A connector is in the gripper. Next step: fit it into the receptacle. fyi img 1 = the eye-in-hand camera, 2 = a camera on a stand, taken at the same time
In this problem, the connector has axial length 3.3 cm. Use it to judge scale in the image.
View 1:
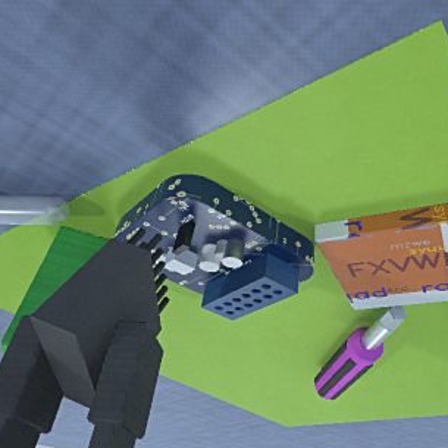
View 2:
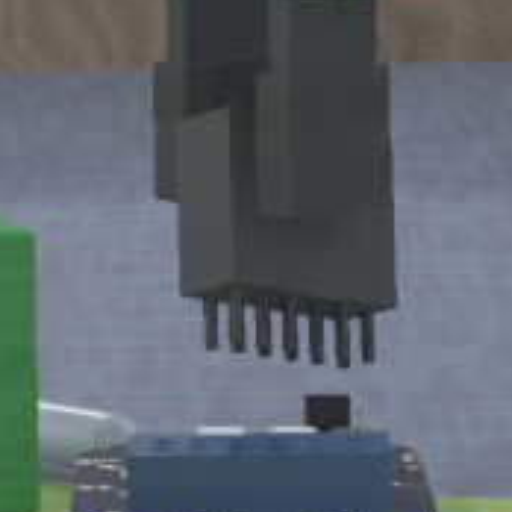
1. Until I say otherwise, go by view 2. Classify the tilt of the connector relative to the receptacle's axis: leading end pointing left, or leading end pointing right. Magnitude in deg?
Right, 1 degree

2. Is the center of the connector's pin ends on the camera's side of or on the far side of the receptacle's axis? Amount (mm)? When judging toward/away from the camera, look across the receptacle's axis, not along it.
Far side, 37 mm

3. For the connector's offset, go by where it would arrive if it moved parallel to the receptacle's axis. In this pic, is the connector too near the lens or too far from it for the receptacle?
Too far

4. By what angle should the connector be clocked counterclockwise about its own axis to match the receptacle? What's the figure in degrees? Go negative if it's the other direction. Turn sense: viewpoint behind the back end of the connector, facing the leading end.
-41

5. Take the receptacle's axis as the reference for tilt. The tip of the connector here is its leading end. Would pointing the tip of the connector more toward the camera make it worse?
Yes

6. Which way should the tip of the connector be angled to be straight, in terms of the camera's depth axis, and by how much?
Away from the camera, 21°

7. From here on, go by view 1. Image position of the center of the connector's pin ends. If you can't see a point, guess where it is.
[155, 266]

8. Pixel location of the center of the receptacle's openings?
[247, 300]

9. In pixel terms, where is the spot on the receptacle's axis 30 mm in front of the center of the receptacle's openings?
[234, 396]

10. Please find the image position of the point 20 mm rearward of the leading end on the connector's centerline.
[107, 323]

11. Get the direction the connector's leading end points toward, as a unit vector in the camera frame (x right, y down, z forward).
[0.33, -0.52, 0.79]

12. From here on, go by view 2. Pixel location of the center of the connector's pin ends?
[290, 355]

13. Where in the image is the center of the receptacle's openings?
[258, 443]

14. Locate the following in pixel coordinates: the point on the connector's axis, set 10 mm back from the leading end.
[288, 286]

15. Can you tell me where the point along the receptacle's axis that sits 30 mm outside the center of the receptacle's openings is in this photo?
[257, 219]

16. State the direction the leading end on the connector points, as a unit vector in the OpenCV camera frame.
[0.01, 0.99, -0.14]

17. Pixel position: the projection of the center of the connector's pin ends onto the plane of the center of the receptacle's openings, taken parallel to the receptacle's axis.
[290, 392]

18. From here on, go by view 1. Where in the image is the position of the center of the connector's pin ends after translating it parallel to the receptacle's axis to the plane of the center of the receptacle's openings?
[160, 250]
